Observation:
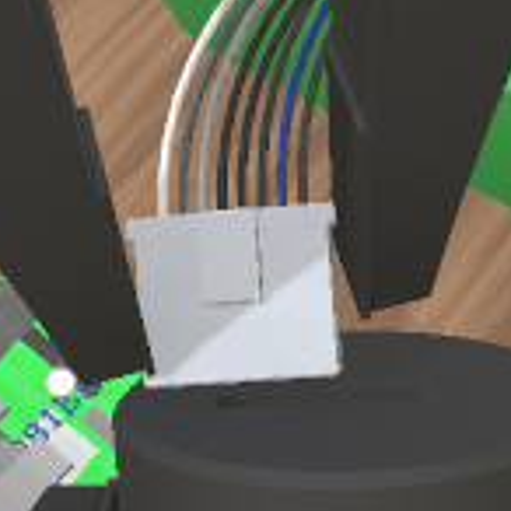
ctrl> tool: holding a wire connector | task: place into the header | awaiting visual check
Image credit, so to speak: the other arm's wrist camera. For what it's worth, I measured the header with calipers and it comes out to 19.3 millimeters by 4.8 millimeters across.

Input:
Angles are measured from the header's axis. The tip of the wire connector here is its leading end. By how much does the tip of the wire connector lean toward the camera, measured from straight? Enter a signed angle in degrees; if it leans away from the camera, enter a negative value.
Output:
15°

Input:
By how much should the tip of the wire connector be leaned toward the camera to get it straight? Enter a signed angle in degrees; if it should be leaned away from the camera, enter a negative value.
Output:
-15°

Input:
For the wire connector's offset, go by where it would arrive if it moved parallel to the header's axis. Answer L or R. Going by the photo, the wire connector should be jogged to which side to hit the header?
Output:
R

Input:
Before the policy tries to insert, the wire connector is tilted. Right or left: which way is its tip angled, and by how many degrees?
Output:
Right, 2 degrees

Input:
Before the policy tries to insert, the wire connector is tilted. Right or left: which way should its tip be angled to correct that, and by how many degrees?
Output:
Left, 2 degrees
